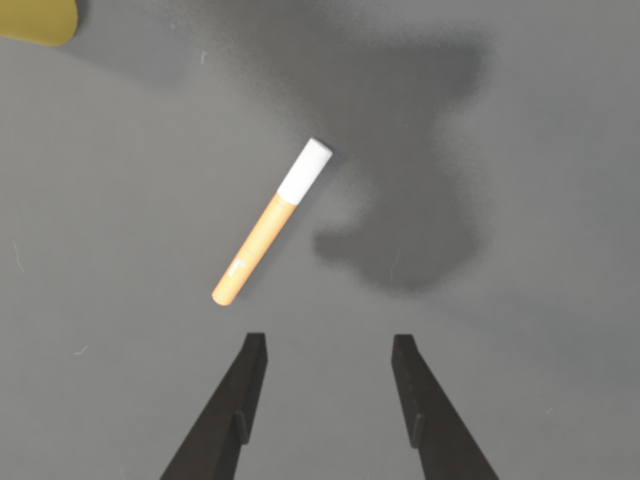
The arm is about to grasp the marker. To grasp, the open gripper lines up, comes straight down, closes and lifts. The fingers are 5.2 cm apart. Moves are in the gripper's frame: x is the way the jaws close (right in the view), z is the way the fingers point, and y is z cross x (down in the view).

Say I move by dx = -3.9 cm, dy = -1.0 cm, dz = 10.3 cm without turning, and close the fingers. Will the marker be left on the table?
No

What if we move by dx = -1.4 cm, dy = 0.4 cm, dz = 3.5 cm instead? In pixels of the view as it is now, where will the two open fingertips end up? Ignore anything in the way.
[255, 302] and [352, 302]
